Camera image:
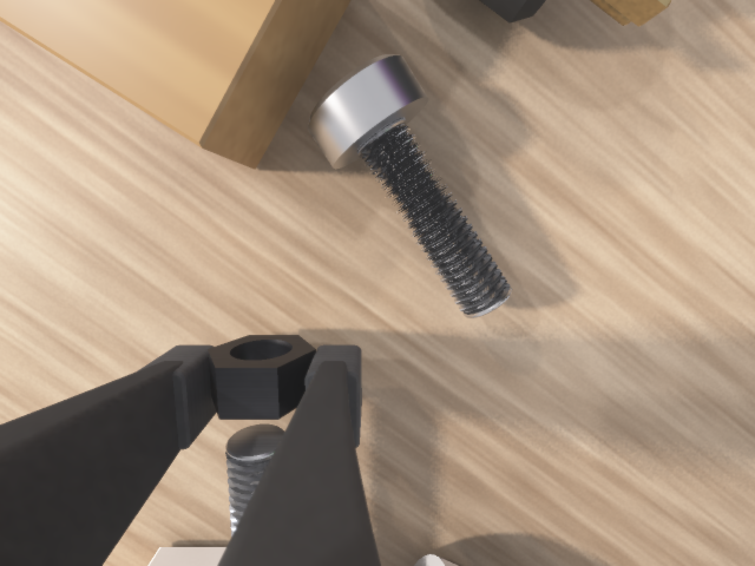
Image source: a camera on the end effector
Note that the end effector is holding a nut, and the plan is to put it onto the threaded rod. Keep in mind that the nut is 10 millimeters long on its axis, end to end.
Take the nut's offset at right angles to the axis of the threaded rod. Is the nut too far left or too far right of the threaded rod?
right
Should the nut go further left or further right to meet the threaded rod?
left
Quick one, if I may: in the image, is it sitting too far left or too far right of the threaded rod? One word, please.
right
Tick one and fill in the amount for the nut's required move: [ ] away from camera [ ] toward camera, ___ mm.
Toward camera, 5 mm
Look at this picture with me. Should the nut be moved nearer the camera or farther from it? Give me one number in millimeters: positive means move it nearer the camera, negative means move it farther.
+5 mm
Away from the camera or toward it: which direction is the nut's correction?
Toward the camera.
